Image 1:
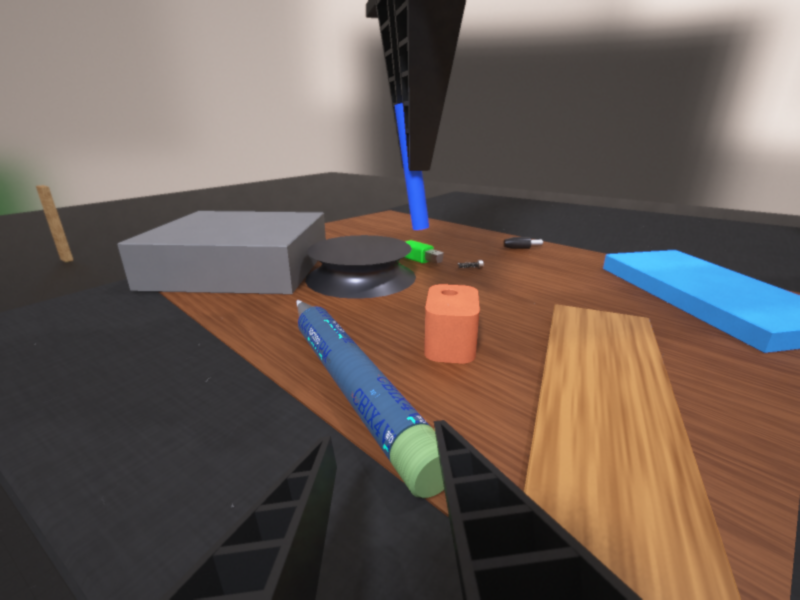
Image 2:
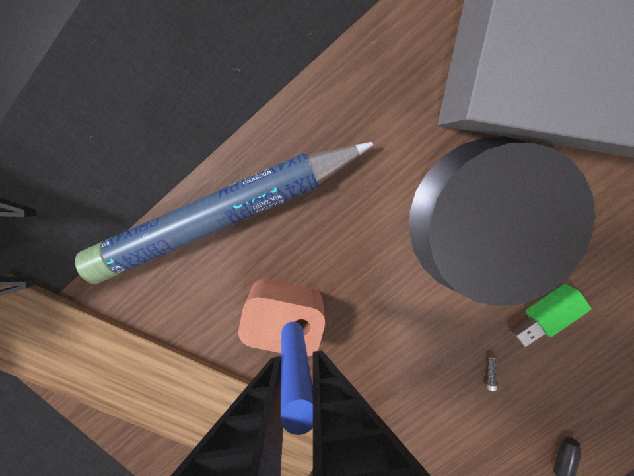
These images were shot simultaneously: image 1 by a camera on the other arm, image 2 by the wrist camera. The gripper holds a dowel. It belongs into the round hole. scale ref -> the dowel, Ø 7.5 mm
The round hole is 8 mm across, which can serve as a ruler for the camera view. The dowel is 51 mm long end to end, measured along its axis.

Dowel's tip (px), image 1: [420, 227]
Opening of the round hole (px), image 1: [449, 292]
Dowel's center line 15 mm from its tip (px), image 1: [416, 193]
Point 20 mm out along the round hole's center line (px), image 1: [451, 252]
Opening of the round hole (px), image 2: [301, 328]
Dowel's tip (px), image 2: [292, 332]
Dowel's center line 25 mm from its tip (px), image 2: [294, 363]
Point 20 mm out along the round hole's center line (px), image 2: [300, 352]
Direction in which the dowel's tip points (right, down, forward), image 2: [-0.09, -0.08, 0.99]
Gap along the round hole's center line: 32.8 mm
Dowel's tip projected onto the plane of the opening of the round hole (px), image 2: [295, 295]
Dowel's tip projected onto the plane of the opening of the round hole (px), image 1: [419, 295]
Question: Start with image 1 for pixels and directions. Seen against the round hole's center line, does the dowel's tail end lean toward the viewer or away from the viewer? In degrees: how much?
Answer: 2.3° away
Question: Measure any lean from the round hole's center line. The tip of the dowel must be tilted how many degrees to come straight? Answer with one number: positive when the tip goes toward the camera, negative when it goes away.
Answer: -2.3°
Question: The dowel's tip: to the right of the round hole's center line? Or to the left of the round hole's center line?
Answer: Left
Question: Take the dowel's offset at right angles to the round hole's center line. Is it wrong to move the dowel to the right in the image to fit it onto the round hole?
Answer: No
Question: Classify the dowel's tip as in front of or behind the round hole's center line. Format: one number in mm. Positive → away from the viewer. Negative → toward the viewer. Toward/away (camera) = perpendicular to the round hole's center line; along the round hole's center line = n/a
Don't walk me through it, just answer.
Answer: -5.2
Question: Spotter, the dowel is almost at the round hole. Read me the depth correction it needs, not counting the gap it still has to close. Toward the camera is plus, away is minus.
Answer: -5.2 mm
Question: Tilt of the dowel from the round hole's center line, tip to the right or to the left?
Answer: Right
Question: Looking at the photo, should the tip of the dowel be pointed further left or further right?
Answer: It should be pointed further left.
